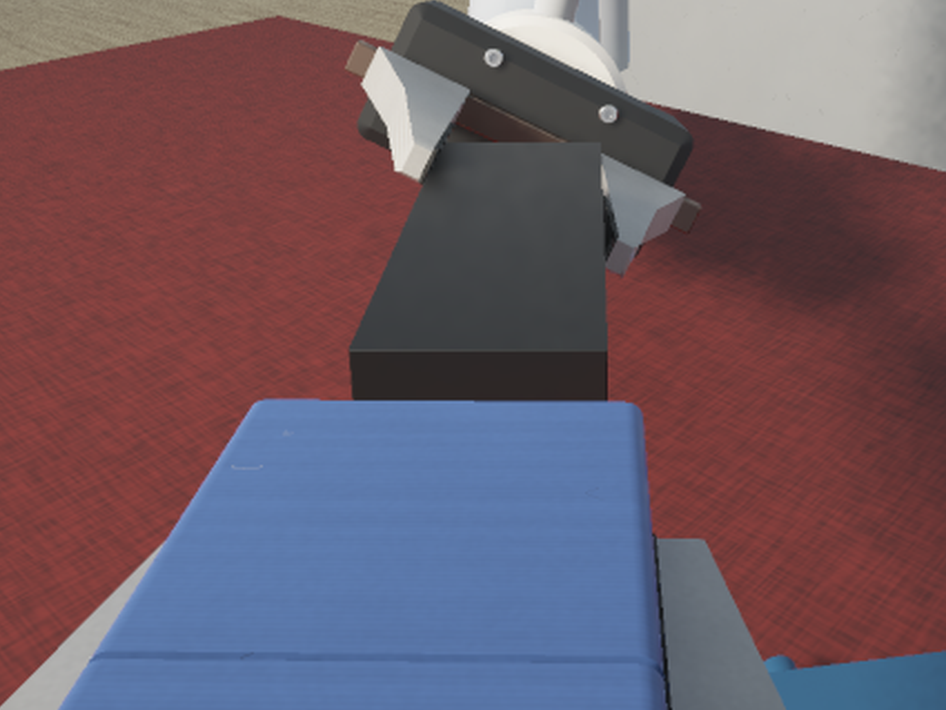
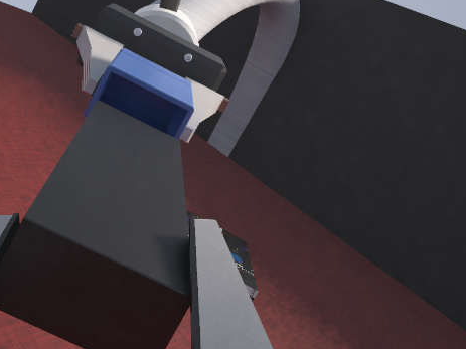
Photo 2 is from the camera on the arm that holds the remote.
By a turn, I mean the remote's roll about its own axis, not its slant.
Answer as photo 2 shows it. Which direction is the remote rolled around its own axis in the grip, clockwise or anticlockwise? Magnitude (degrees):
26° clockwise
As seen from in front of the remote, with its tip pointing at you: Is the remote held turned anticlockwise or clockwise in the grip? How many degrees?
26° anticlockwise
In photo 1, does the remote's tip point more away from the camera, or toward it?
toward
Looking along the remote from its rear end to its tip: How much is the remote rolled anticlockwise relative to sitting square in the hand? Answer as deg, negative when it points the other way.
-26
